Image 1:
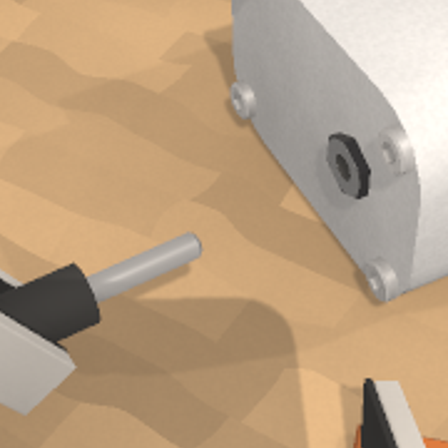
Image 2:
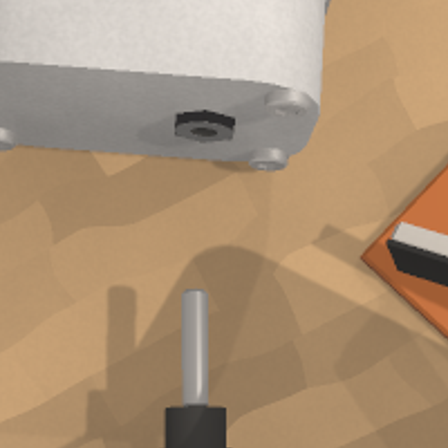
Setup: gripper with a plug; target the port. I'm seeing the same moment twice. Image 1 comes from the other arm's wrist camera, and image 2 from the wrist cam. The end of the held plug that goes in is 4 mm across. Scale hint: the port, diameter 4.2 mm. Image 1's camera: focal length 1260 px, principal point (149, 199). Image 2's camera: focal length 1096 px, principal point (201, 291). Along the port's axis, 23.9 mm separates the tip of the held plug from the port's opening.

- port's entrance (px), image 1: (343, 167)
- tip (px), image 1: (197, 243)
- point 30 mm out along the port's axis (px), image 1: (156, 238)
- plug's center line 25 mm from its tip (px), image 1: (40, 313)
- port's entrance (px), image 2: (204, 132)
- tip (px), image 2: (194, 290)
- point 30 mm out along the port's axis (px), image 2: (190, 325)
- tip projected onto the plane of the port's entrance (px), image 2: (205, 139)
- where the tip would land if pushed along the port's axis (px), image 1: (343, 187)
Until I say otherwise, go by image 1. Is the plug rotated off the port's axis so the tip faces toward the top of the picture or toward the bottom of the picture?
up
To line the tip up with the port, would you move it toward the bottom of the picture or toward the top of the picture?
up
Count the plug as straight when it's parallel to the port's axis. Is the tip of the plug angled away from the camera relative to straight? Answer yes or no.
yes
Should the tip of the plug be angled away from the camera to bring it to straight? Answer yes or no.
no
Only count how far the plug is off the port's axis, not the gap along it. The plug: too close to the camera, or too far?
Too far
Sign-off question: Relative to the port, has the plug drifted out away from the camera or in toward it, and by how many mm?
Out away from the camera, 3 mm
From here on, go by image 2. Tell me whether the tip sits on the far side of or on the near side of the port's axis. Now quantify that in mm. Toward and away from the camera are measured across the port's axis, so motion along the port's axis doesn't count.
far side, 4 mm
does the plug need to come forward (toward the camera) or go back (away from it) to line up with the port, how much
forward, 4 mm
